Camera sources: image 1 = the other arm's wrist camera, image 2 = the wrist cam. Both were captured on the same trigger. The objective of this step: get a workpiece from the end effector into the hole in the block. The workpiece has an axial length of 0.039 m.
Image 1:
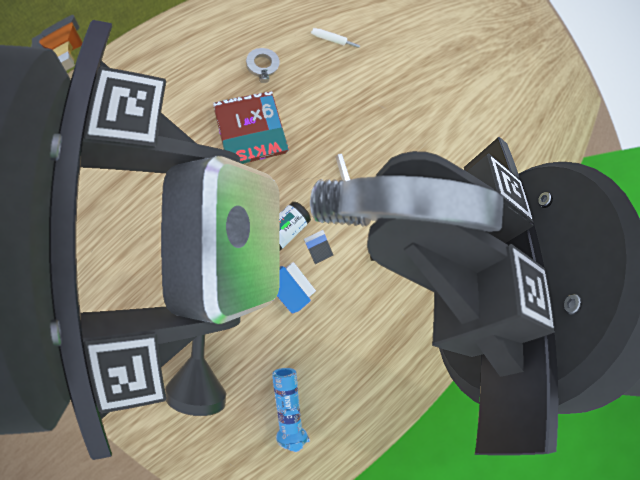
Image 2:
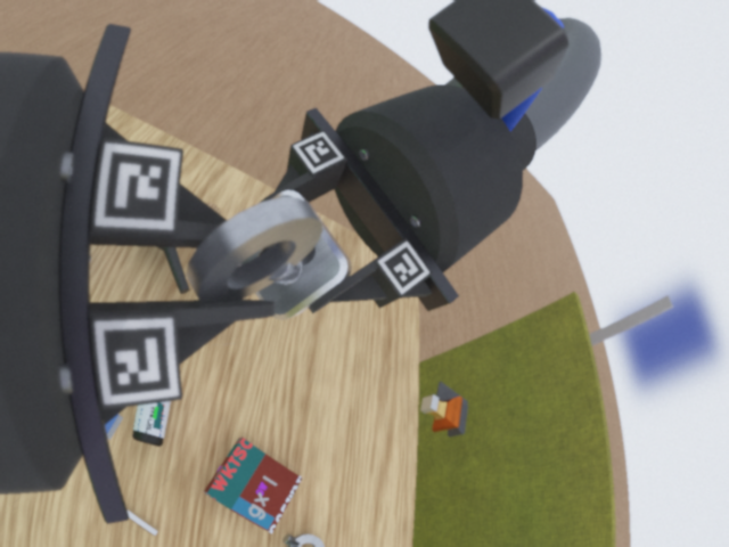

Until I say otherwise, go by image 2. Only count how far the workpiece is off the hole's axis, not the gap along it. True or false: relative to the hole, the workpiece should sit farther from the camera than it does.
True

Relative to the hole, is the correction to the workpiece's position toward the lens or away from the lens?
Away from the lens

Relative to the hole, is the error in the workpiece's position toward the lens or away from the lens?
Toward the lens

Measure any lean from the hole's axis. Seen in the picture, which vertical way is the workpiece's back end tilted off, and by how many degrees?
Up, 6°

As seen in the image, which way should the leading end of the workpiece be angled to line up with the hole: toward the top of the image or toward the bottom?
top

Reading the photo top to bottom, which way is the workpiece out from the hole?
Toward the bottom

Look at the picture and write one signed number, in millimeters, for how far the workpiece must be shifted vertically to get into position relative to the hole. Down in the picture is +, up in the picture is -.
-6.1 mm

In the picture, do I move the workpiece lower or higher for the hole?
Move it higher in the picture.

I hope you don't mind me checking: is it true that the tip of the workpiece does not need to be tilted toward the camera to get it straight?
Yes

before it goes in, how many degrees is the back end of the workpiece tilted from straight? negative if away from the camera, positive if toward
-2°

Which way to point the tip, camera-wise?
Away from the camera.
